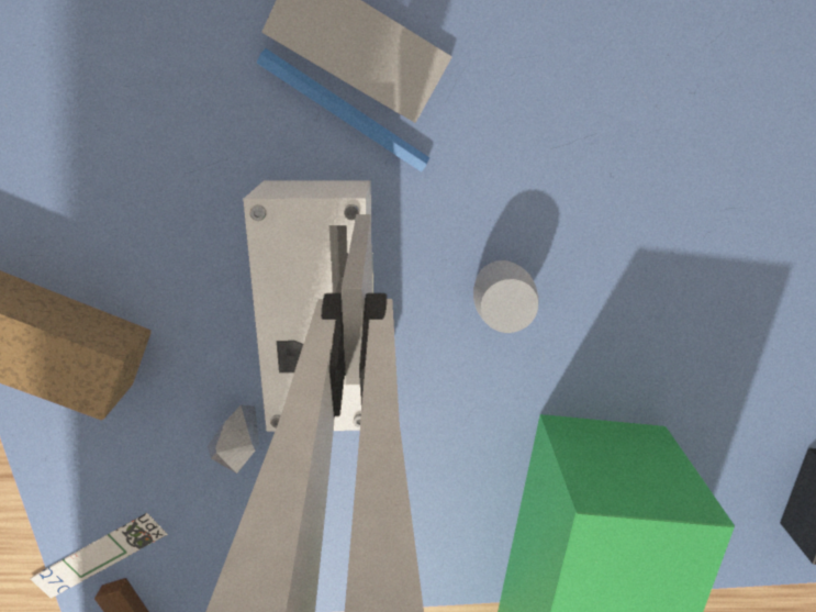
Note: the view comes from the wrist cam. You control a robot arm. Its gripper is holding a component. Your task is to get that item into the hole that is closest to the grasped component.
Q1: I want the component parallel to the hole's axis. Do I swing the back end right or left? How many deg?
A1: left, 2°
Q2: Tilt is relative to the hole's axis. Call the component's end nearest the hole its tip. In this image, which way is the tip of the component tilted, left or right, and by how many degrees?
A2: Left, 2 degrees
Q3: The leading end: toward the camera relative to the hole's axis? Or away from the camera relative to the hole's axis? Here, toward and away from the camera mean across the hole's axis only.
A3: toward
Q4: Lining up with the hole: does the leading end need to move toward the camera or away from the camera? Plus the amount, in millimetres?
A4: away, 11.3 mm
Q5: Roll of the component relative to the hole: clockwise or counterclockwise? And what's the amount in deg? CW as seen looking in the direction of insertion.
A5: 0°
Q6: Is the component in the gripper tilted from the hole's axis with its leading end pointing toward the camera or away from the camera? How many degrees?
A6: toward, 2°
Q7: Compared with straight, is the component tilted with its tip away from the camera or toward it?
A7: It's tilted with its tip toward the camera.
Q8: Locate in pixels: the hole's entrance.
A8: (339, 263)
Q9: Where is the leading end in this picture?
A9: (364, 252)
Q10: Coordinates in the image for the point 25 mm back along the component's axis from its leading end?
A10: (361, 276)
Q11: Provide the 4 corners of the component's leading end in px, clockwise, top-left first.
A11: (356, 214), (370, 214), (372, 288), (358, 289)
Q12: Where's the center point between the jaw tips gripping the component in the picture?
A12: (356, 316)
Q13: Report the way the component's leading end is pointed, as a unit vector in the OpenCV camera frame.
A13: [-0.03, -0.40, 0.92]
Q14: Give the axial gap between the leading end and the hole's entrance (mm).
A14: 12.2 mm
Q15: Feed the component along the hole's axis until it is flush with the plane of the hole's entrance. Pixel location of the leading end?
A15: (366, 243)
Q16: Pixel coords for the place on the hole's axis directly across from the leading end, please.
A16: (336, 273)
